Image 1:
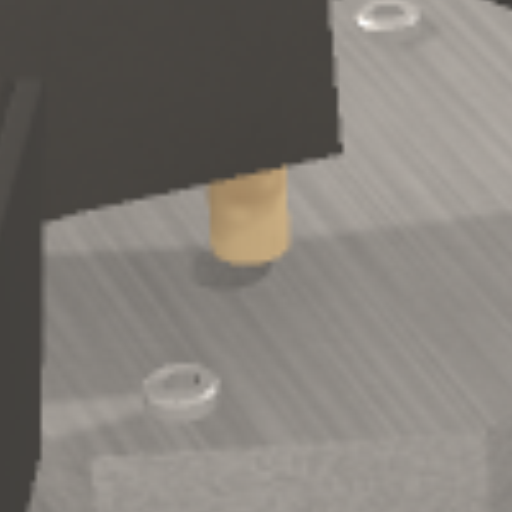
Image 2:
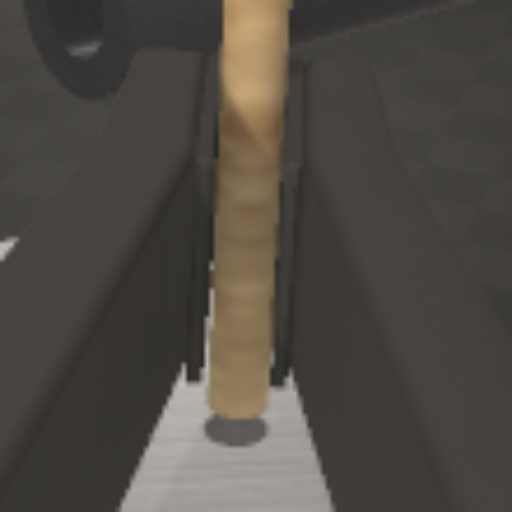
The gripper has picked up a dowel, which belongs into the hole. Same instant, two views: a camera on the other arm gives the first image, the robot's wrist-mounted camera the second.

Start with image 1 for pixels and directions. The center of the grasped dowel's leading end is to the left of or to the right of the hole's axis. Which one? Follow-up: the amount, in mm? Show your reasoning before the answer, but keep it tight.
Leading end at [250, 244], hole at [229, 267]
Gap along the axis ≈ 1.7 mm
Pushed straight in, it lands at [252, 264]
Its miss has a component of 23.4 px right
Scale that way ≈ 13.85 px/mm
Offset = 23.4 / 13.85 = 1.7 mm
Final answer: right, 1.7 mm
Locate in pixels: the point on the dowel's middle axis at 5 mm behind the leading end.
[246, 184]
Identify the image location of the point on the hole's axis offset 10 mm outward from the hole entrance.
[216, 150]
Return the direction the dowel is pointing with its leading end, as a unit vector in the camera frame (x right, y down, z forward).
[-0.03, 0.86, 0.51]
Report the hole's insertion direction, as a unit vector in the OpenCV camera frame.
[0.01, 0.85, 0.53]
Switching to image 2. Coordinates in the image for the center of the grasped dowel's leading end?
[237, 403]
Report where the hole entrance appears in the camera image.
[235, 428]
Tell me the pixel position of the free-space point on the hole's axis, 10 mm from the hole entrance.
[241, 336]
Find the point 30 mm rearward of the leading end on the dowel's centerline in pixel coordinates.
[252, 107]
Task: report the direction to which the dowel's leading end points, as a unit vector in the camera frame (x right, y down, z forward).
[-0.09, 0.92, 0.39]
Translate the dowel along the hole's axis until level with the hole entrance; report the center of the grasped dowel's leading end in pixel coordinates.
[237, 418]
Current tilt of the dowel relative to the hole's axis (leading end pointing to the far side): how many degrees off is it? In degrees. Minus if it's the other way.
-2
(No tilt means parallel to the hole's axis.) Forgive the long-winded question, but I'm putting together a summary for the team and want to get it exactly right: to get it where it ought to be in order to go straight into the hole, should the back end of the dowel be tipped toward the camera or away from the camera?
Toward
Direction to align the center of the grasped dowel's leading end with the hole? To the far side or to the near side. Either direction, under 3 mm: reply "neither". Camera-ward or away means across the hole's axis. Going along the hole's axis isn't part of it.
neither
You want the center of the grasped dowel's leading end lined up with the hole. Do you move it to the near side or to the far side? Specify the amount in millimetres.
near side, 1.7 mm
